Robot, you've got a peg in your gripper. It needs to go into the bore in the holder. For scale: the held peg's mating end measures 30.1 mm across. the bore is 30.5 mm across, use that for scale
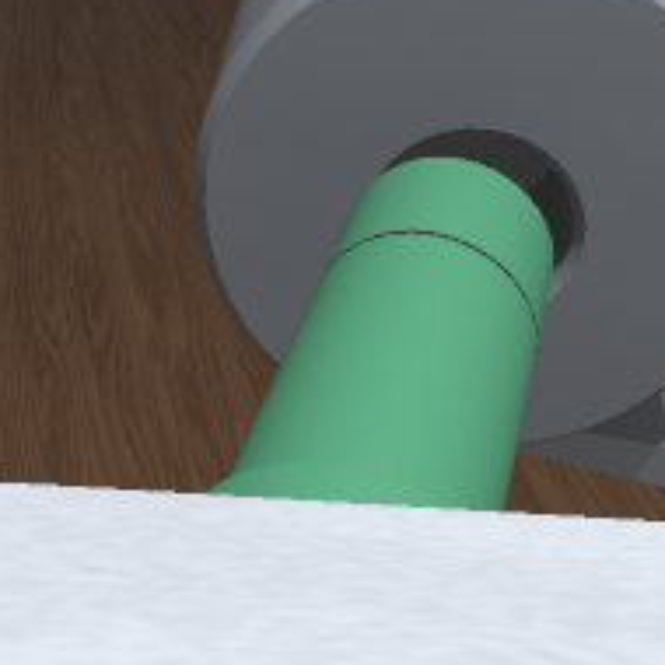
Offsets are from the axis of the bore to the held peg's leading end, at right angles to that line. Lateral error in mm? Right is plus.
-3.7 mm
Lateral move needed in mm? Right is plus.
3.7 mm
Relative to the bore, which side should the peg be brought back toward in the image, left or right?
Right
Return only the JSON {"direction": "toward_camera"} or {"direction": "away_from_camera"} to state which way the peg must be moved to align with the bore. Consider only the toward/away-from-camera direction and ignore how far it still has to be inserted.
{"direction": "away_from_camera"}
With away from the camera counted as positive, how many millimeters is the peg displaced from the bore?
-2.9 mm
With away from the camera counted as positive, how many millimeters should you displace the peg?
2.9 mm
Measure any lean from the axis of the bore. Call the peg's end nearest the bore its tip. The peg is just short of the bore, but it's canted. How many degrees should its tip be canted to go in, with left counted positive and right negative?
+9°
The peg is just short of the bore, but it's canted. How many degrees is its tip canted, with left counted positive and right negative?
-9°
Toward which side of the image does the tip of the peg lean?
Right
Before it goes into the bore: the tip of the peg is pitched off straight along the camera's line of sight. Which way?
Away from the lens
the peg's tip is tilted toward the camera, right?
no
